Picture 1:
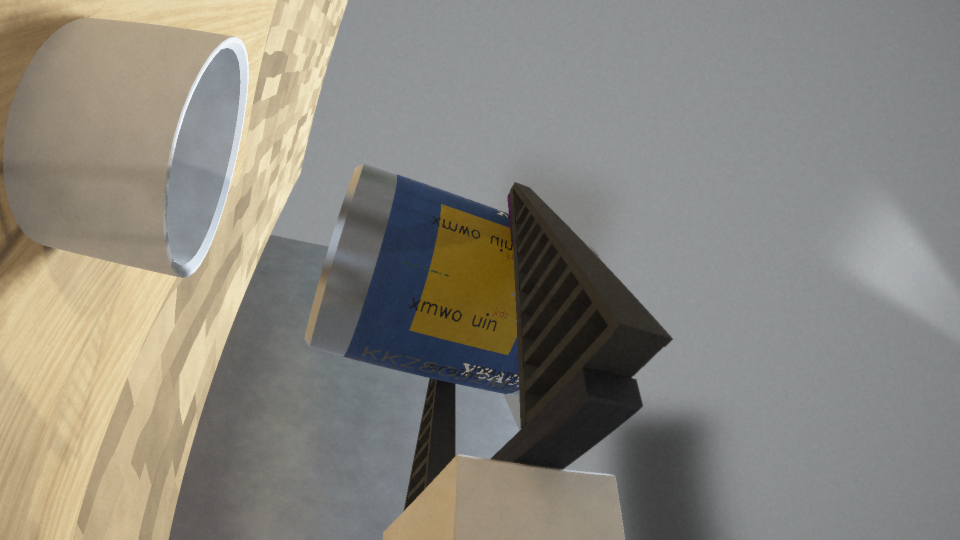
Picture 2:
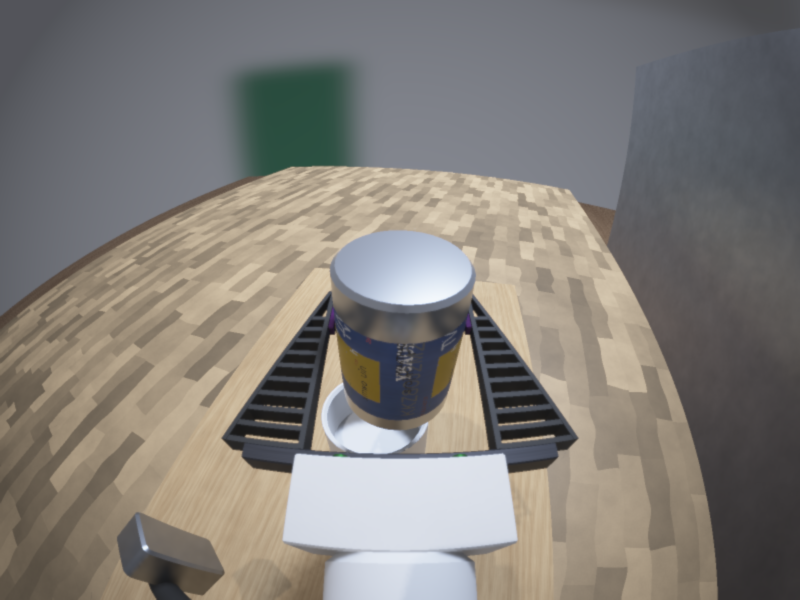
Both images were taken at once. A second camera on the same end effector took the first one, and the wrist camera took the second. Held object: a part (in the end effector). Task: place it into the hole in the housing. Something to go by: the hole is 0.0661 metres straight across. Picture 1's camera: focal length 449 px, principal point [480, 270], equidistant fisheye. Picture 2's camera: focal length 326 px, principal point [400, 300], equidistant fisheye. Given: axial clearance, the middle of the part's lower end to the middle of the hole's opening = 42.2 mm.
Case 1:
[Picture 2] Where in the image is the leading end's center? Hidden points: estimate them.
[395, 387]
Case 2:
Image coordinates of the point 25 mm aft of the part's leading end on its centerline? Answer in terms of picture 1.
[406, 276]
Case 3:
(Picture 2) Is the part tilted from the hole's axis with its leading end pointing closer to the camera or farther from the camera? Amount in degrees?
6 deg farther
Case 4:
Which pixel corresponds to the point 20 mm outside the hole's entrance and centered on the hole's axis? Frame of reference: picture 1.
[272, 170]
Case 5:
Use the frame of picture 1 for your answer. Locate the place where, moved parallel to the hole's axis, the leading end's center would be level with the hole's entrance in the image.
[195, 225]
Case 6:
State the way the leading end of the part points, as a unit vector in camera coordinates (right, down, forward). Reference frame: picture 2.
[-0.04, 0.78, 0.62]
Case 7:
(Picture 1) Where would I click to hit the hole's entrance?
[211, 157]
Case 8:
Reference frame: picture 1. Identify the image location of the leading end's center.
[328, 252]
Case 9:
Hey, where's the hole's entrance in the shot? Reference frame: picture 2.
[374, 411]
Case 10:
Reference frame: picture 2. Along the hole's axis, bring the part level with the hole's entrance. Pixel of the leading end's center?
[396, 429]
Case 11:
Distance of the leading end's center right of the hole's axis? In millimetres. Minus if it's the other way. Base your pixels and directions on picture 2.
13.5
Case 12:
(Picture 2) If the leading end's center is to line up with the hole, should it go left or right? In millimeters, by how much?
13.5 mm left
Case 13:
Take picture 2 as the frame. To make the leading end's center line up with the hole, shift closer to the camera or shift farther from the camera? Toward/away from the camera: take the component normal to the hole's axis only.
farther
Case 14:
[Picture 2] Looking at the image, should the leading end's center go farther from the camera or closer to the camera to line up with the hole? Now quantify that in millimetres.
15.9 mm farther
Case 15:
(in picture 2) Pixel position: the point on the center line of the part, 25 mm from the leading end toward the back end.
[397, 357]
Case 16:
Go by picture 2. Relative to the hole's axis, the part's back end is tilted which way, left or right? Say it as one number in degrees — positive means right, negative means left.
2
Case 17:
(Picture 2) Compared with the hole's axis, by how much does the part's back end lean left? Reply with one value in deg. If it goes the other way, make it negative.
-2
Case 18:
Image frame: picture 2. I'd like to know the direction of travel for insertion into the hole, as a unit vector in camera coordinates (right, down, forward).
[0.00, 0.84, 0.55]
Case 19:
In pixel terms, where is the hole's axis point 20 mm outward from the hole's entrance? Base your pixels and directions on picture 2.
[373, 392]
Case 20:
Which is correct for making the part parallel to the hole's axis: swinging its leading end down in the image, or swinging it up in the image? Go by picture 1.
down
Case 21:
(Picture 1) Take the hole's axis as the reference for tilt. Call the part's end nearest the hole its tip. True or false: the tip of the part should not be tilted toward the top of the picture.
True
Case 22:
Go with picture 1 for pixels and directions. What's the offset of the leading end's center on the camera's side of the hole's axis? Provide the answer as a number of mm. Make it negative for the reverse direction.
2.5
